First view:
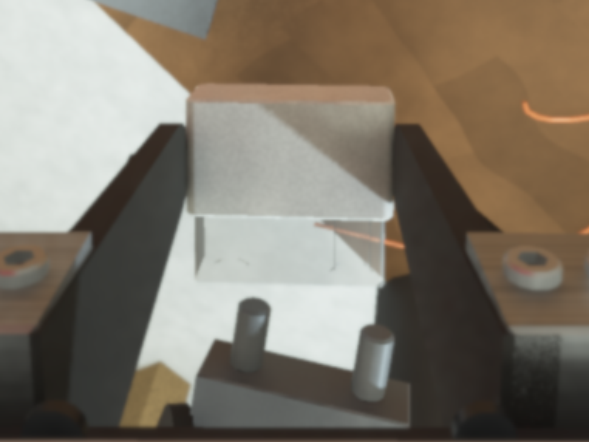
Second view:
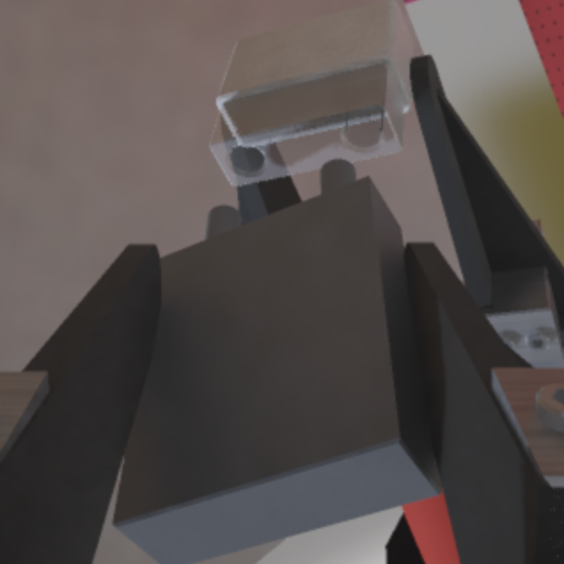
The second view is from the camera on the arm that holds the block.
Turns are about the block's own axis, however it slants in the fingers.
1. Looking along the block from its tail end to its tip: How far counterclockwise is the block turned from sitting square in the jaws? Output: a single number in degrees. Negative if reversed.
27
